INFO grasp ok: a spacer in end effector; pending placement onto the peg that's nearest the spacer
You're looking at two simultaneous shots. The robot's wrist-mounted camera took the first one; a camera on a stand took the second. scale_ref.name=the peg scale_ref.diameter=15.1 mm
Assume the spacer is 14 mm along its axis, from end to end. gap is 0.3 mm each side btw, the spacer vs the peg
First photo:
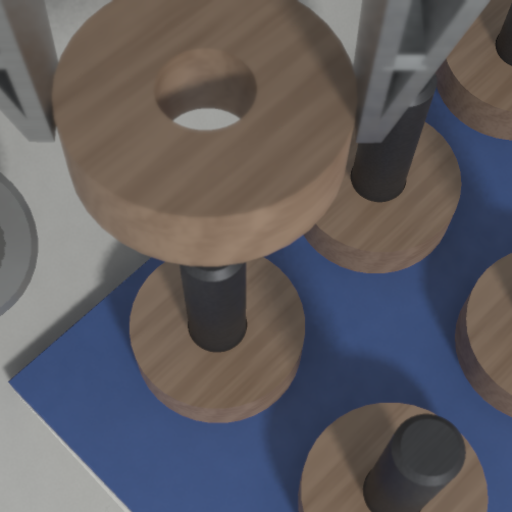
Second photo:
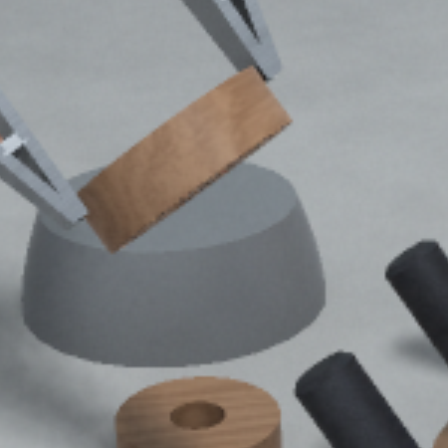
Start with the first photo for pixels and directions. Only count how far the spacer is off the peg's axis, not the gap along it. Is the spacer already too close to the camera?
Yes

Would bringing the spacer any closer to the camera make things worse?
Yes

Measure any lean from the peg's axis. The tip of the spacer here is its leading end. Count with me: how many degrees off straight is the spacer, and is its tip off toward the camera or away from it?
4.6 degrees, toward the camera.

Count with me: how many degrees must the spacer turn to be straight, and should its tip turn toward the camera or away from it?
4.6 degrees, away from the camera.
